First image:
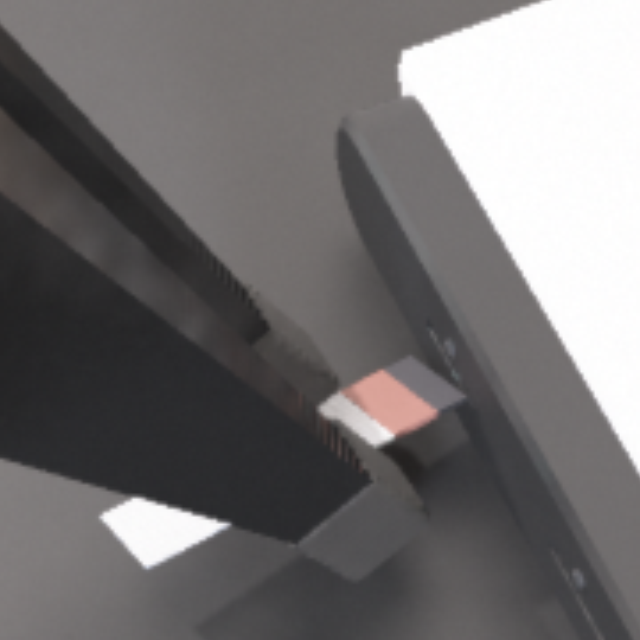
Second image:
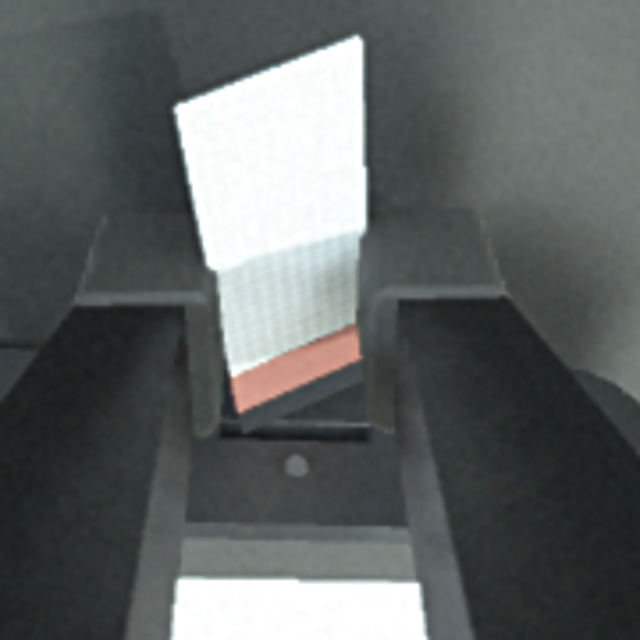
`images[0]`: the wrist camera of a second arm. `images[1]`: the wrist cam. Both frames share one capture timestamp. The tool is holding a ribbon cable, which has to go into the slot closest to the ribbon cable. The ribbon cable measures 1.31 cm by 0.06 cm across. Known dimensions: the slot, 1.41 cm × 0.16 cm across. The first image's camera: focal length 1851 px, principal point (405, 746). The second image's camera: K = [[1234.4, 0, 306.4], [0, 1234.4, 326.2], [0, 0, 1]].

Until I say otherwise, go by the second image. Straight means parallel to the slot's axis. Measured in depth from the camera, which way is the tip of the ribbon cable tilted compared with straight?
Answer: Away from the camera
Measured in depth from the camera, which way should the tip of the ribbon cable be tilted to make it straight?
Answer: Toward the camera
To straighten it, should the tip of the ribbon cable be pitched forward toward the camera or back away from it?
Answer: The tip should be pitched forward toward the camera.
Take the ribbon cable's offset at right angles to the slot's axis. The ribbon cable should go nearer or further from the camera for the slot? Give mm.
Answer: Nearer, 2 mm.
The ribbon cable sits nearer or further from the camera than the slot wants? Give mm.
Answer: Further, 2 mm.
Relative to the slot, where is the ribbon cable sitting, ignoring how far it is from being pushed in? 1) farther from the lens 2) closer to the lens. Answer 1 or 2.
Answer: 1
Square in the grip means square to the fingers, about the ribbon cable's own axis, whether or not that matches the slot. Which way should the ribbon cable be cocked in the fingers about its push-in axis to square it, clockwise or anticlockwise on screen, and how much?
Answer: clockwise, 24°
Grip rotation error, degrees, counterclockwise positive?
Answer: +24°
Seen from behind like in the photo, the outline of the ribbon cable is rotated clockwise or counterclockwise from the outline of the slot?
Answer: counterclockwise
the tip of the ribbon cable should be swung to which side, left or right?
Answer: left
